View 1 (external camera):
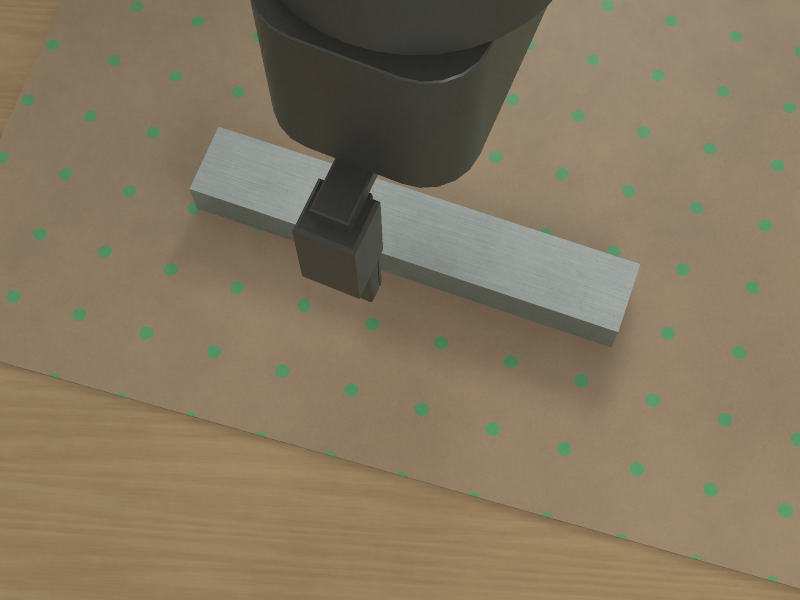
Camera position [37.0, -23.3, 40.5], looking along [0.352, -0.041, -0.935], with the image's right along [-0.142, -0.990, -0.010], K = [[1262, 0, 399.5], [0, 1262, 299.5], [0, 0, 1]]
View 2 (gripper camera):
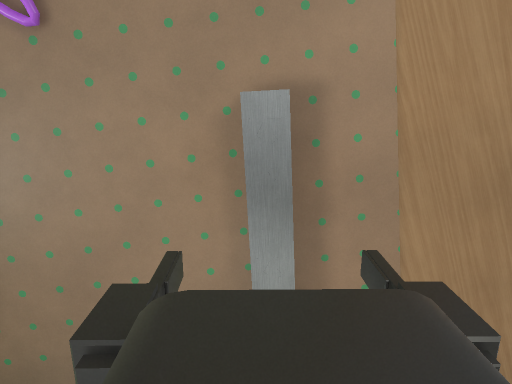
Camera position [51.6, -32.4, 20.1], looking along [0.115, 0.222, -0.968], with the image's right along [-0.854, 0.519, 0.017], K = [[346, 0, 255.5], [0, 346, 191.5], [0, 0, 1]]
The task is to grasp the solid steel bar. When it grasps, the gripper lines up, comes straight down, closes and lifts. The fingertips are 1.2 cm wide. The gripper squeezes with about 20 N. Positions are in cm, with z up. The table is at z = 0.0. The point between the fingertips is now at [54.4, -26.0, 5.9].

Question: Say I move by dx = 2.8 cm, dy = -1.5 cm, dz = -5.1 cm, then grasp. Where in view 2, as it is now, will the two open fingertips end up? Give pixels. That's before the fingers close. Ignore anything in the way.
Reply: [146, 227] and [281, 227]

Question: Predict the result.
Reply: A finger hits the solid steel bar on the way in.

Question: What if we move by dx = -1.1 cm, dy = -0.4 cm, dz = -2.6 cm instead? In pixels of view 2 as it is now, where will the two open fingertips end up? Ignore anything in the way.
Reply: [205, 224] and [360, 223]

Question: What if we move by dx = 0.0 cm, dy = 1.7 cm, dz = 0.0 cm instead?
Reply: [203, 291] and [377, 290]

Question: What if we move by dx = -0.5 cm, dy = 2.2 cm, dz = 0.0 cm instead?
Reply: [218, 295] and [391, 294]

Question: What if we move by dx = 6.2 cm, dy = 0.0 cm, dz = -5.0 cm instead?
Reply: [113, 276] and [245, 275]

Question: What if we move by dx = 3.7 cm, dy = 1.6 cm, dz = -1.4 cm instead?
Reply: [146, 310] and [303, 309]

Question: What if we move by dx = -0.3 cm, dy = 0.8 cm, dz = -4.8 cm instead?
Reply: [211, 234] and [347, 234]

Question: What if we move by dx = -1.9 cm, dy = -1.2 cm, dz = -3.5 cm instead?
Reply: [212, 199] and [361, 199]
